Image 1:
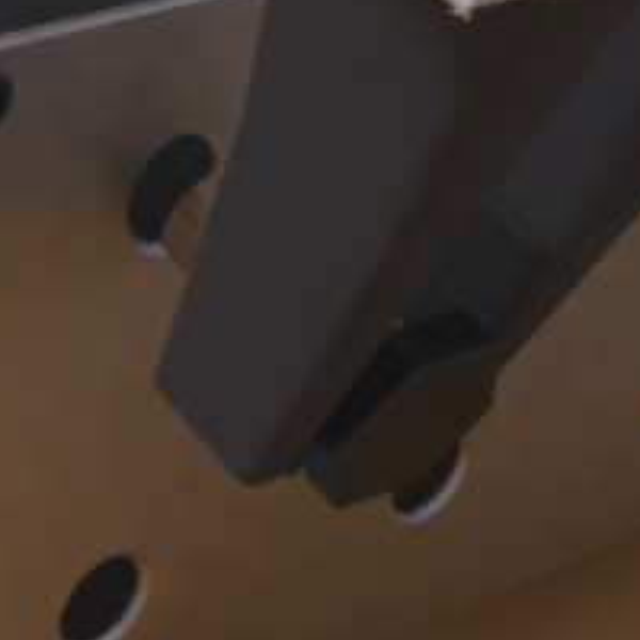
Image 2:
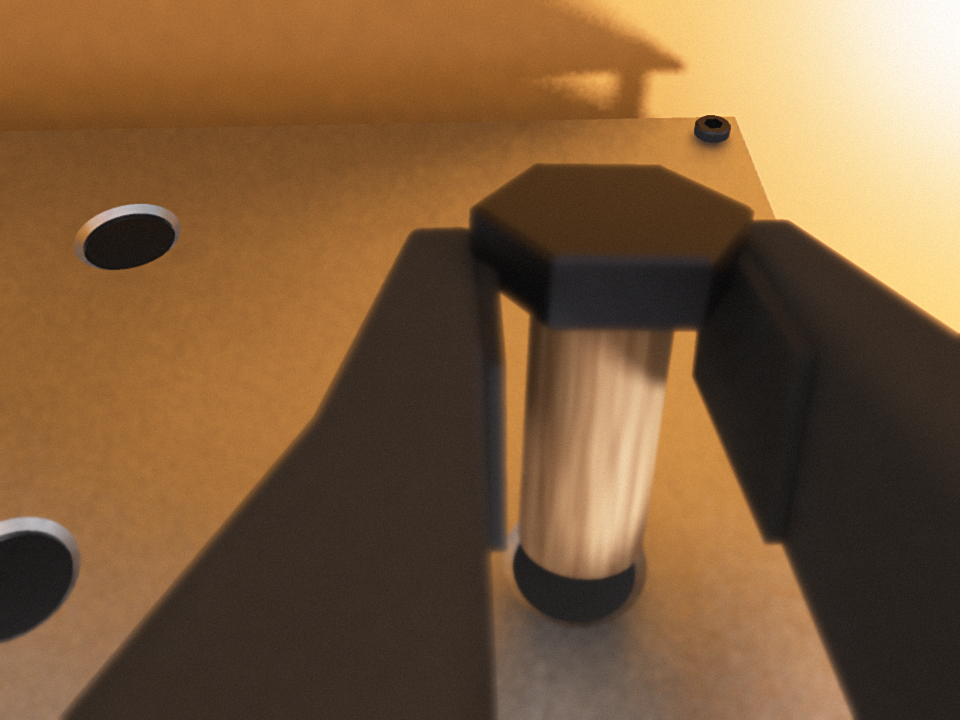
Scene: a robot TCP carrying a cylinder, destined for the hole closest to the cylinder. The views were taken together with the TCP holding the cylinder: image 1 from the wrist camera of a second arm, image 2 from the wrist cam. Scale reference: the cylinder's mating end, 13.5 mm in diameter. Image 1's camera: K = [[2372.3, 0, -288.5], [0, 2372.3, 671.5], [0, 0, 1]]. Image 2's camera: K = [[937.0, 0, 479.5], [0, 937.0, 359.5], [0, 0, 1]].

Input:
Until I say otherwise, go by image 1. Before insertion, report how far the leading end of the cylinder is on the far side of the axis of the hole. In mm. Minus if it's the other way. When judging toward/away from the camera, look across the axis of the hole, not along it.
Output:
0

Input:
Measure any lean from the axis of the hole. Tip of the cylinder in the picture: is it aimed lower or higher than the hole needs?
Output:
higher

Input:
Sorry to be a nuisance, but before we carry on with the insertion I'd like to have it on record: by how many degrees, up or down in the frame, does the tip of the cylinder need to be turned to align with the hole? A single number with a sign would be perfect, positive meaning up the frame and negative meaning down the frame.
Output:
-14°

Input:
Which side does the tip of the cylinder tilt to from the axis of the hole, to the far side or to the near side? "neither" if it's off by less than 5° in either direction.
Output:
Near side

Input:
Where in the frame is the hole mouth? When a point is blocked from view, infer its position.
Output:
(178, 193)

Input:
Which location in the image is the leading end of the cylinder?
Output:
(209, 212)

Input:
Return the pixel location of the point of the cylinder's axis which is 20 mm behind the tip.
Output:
(315, 323)

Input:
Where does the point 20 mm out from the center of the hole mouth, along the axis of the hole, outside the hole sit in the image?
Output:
(299, 262)

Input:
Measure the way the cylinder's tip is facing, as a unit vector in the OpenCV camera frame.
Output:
[-0.50, -0.72, 0.48]

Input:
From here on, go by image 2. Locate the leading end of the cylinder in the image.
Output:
(580, 534)

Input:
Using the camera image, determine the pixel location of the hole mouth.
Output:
(574, 561)

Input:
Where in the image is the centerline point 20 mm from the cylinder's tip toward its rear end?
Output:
(595, 379)

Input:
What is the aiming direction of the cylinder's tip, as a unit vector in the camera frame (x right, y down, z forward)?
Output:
[-0.02, 0.85, 0.52]

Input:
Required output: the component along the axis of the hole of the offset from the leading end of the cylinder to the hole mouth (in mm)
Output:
6

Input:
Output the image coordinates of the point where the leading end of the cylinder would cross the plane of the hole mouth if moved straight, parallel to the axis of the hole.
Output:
(576, 561)

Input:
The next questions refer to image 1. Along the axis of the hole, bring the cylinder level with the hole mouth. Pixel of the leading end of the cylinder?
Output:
(177, 194)

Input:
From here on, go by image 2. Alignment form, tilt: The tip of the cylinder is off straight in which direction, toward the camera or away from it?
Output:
The tip is off straight by 15° toward the camera.

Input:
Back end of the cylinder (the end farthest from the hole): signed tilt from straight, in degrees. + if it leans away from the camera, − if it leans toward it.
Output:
15°
